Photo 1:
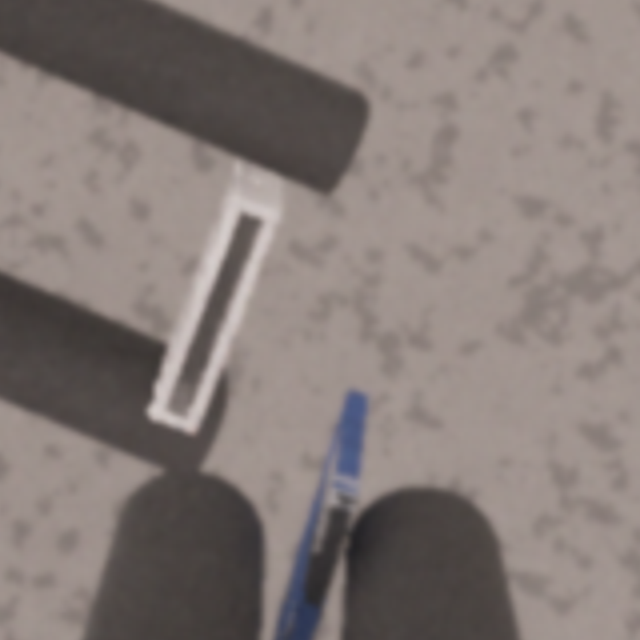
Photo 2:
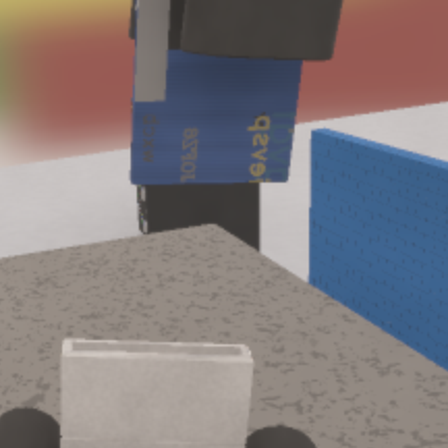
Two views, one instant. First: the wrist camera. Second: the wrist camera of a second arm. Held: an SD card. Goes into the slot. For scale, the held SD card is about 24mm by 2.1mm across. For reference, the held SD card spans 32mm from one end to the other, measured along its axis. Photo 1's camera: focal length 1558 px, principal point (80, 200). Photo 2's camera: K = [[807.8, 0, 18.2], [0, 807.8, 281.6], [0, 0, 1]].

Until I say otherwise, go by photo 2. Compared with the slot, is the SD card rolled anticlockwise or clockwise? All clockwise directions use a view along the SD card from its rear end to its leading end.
anticlockwise
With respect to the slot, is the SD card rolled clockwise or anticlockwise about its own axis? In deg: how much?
anticlockwise, 5°
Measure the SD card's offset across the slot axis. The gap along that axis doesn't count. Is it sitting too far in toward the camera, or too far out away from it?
Too far out away from it
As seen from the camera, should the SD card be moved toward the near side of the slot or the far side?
near
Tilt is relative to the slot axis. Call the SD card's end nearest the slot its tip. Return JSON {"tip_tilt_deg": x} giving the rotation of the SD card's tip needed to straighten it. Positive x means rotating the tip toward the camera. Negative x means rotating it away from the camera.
{"tip_tilt_deg": 5}
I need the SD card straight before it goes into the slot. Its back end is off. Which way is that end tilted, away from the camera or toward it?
Toward the camera.
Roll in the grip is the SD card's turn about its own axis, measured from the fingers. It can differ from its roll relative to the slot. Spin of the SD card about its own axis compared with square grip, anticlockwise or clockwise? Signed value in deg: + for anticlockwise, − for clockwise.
-14
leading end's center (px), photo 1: (323, 502)
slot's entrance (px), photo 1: (213, 317)
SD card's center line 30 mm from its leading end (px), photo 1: (301, 631)
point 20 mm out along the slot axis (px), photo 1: (202, 370)
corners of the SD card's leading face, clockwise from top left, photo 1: (348, 387), (369, 394), (299, 614), (279, 607)
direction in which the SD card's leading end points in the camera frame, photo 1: [0.21, -0.16, 0.97]
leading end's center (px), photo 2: (208, 181)
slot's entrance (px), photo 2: (155, 348)
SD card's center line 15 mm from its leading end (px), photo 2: (215, 84)
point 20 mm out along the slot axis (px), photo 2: (162, 217)
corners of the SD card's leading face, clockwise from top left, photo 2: (129, 180), (284, 178), (288, 182), (131, 185)
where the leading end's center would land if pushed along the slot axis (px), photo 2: (198, 309)
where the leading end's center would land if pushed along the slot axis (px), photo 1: (320, 430)
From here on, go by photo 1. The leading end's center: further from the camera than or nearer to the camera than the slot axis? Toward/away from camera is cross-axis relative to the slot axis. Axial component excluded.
further
